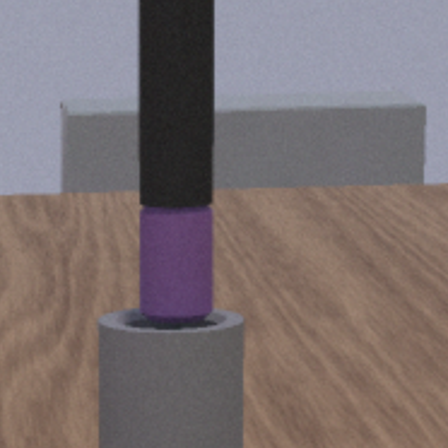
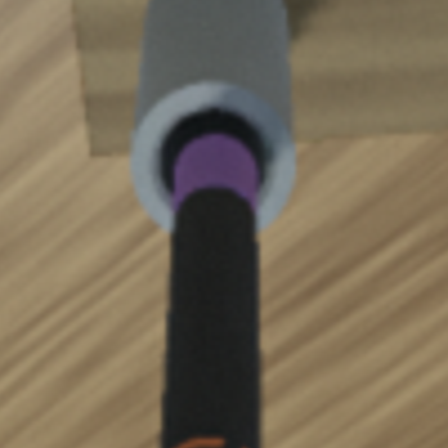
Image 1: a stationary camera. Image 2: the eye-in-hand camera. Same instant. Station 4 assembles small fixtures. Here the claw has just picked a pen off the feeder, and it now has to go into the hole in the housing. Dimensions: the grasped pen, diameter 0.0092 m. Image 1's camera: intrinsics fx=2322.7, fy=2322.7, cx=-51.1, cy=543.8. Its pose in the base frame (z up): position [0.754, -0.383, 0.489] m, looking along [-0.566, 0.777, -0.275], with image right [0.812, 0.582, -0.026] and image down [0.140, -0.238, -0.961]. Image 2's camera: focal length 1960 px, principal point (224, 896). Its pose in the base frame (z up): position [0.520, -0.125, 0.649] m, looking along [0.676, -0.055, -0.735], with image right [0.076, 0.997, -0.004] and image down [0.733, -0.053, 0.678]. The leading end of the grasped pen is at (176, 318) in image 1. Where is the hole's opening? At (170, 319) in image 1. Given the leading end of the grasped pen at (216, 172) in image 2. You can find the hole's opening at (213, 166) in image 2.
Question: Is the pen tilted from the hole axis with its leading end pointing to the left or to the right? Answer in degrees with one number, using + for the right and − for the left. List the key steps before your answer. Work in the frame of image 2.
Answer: Leading end at (216, 172)
50 mm back along its center line: (212, 392)
If it were straight, that would be at (212, 392)
The difference has a component of 0.0 px to the left
At about 10.85 px/mm, that's 0.0 / 10.85 = 0.0 mm
Its back end leans asin(0.0 / 50) = 0° that way
Final answer: 0
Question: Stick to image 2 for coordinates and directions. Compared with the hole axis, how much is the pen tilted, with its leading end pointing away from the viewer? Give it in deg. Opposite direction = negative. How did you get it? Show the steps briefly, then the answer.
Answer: If it were straight, the pen would be seen about 22° from end-on
It's seen about 22° from end-on
Its back end leans 22 - 22 = 0°
Final answer: 0
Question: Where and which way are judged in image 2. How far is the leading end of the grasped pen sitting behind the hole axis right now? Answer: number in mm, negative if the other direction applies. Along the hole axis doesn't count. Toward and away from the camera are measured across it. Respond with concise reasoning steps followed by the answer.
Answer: Image 2: leading end at (216, 172), hole at (213, 166)
Image 1: leading end at (176, 318), hole at (170, 319)
Let g be the gap along the axis, d the offset away from image 2's camera, and s the offset to the right in image 2
s ≈ 0.3 mm
In image 2 it looks 0.6 mm out along the axis: 0.38 g + 0.93 d = 0.6
In image 1 it looks 0.1 mm out along the axis: 0.98 g - 0.11 d + 0.15 s = 0.1
Solving: g = 0.1 mm, d = 0.6 mm
Final answer: 0.6
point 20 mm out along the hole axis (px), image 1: (170, 159)
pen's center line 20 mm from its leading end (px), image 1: (176, 157)
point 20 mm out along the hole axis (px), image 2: (211, 244)
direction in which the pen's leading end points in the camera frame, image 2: [0.00, -0.68, 0.74]
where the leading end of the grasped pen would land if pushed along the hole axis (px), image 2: (216, 171)
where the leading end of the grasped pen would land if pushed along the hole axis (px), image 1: (176, 319)
